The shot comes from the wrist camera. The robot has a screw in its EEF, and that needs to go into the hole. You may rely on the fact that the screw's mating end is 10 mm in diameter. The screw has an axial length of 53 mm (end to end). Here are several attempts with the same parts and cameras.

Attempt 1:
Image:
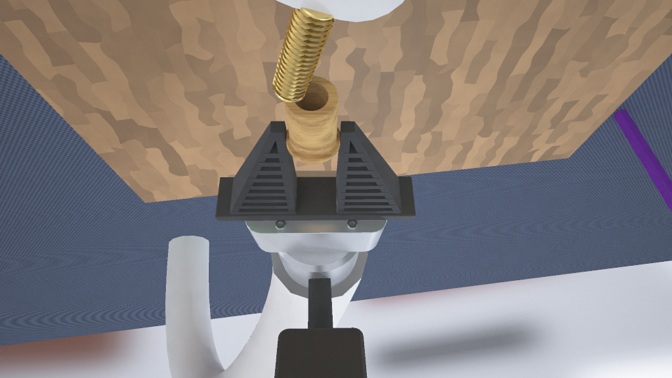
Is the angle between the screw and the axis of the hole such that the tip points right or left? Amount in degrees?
17° left
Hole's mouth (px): (311, 96)
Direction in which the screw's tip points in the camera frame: [-0.32, 0.41, 0.85]
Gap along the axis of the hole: 0.23 cm

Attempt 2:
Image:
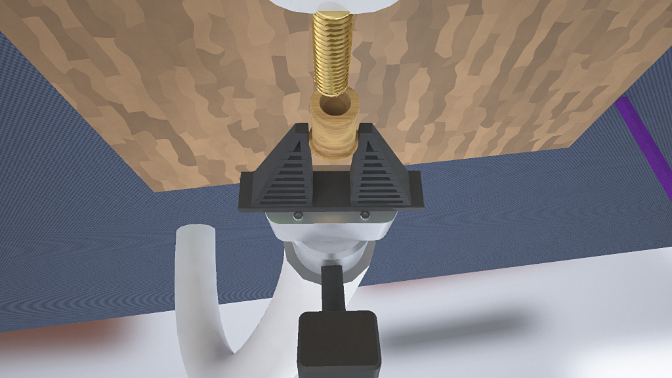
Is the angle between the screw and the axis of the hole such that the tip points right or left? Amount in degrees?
0°
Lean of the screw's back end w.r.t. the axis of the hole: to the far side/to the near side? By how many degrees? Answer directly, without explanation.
3° to the near side
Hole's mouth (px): (335, 102)
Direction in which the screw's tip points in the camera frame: [-0.03, 0.34, 0.94]
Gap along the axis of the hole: 1.11 cm

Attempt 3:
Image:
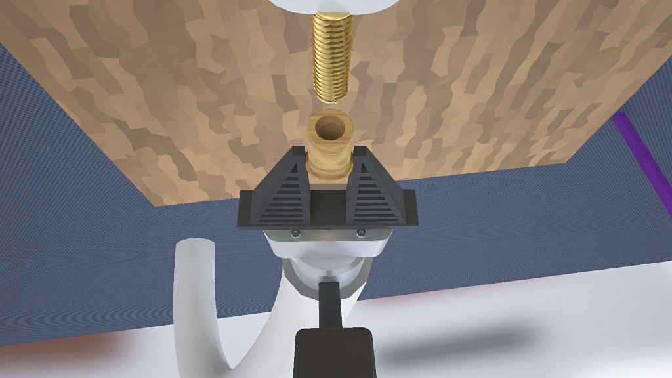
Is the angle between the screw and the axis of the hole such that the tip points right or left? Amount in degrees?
0°
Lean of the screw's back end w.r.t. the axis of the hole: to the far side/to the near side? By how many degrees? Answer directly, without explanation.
0°
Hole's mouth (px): (330, 127)
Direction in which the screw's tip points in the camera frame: [-0.03, 0.41, 0.91]
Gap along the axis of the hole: 1.90 cm

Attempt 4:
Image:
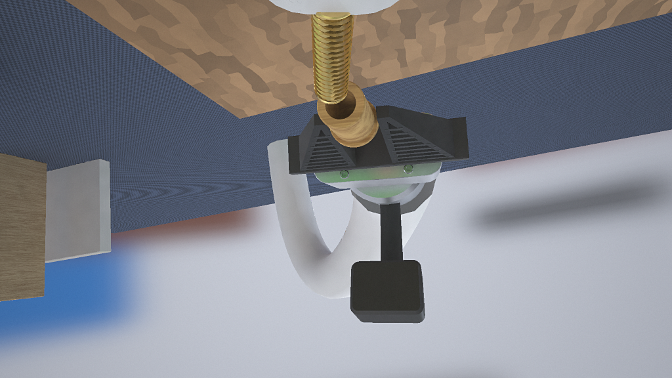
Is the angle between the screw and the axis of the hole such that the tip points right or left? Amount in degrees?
14° left
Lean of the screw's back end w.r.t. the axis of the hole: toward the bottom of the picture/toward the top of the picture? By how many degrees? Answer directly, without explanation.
19° up
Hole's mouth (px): (340, 103)
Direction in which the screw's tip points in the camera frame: [-0.03, 0.41, 0.91]
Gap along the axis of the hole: 1.22 cm
